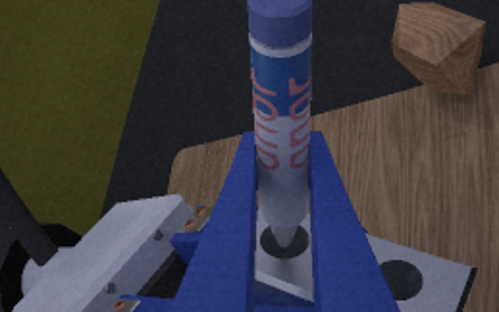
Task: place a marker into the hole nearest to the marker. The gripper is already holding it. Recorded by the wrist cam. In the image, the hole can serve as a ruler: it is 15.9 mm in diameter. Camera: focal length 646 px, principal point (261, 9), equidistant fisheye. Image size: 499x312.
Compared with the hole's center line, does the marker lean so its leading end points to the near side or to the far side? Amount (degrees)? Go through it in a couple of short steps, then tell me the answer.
If it were straight, the marker would be seen about 39° from end-on
It's seen about 34° from end-on
Its back end leans 39 - 34 = 5° to the near side, so its leading end points to the far side
So: 5° to the far side
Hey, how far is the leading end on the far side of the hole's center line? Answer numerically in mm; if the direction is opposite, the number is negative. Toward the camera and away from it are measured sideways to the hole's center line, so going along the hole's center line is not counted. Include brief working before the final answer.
Leading end at (284, 251), hole at (284, 239)
Gap along the axis ≈ 0.2 mm
Pushed straight in, it lands at (284, 251)
Its miss has a component of 12.1 px to the near side
Scale that way ≈ 2.39 px/mm
Offset = 12.1 / 2.39 = 5.1 mm
So: -5.1
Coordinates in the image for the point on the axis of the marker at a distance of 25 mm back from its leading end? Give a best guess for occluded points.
(283, 203)
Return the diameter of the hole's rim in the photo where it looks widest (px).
50
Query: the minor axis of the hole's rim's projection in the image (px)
37
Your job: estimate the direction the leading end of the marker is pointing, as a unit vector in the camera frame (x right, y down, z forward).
[0.03, 0.83, 0.56]
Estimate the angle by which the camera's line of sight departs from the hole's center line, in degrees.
40
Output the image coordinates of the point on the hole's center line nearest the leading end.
(284, 239)
